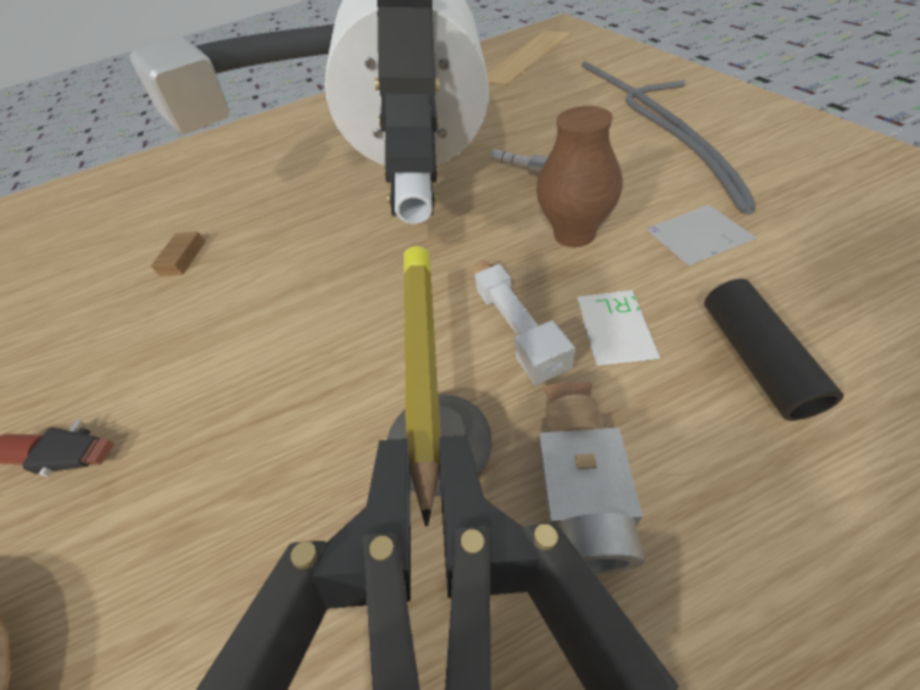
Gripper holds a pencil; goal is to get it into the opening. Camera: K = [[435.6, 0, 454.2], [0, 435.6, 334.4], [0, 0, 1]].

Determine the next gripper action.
It's lined up and straight, so guide it straight in.
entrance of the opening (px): (413, 210)
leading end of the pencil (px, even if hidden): (416, 254)
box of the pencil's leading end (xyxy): [406, 246, 426, 261]
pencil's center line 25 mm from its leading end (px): (418, 309)
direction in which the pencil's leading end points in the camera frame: [-0.07, -0.83, 0.56]
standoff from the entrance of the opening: 23.3 mm
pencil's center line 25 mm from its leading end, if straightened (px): (418, 309)
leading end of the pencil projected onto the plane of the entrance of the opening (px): (415, 211)
